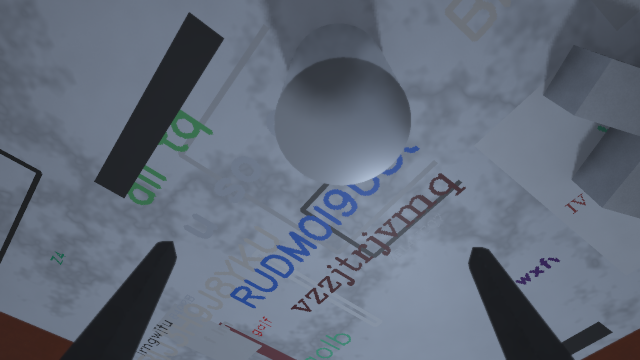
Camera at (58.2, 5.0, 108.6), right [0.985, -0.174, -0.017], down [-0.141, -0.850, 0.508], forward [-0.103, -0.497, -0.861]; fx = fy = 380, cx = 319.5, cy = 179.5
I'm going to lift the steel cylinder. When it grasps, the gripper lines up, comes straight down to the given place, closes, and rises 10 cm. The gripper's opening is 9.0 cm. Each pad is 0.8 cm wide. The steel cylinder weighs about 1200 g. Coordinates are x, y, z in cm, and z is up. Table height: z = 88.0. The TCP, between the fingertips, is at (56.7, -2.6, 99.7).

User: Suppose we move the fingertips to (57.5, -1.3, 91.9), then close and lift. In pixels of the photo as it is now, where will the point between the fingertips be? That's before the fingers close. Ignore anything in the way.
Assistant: (336, 115)

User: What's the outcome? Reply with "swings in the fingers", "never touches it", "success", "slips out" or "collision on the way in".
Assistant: success
